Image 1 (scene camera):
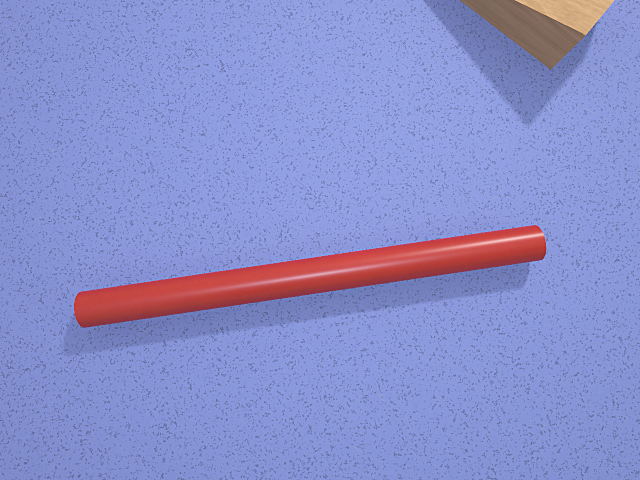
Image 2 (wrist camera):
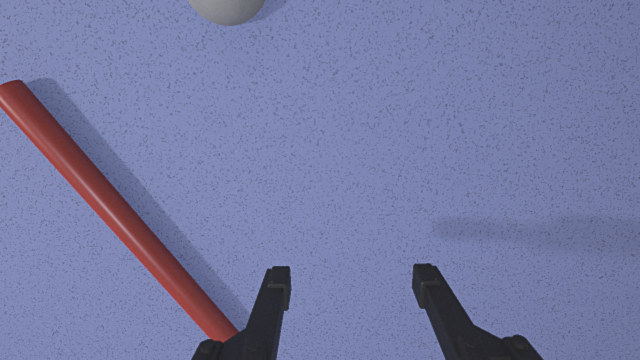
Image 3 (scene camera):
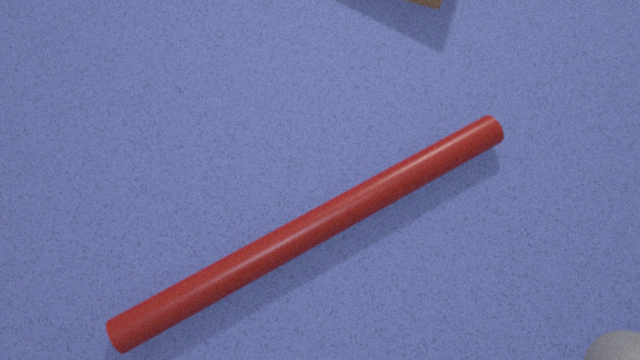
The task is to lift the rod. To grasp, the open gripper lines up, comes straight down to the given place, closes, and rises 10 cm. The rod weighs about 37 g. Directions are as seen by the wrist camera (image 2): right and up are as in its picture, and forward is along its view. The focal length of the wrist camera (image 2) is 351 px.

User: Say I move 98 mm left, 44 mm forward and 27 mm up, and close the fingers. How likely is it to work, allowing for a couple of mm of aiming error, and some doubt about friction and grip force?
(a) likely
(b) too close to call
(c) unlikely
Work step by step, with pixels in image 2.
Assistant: Open fingertips: (127, 209) and (220, 207)
Their height above the table: 12 mm
Way in: a finger hits the rod at (112, 221).
Answer: c

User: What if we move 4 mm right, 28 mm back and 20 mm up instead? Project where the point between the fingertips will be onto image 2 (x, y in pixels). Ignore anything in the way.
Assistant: (369, 242)

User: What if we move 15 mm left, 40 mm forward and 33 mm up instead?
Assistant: (318, 198)

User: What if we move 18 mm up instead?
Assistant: (351, 236)

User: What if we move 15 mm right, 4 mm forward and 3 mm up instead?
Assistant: (384, 267)
